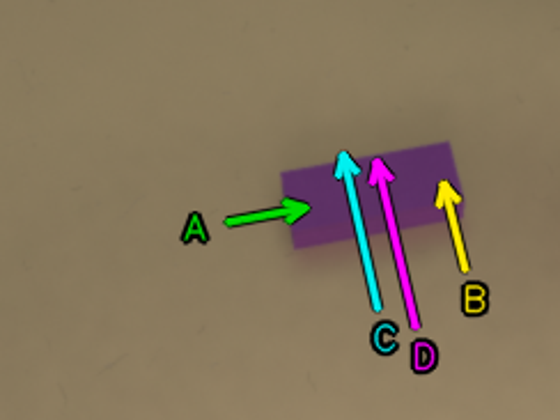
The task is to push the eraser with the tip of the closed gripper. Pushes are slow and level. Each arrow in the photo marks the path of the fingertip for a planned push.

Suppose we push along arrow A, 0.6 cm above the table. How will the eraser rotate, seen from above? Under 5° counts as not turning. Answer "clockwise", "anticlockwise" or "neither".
neither
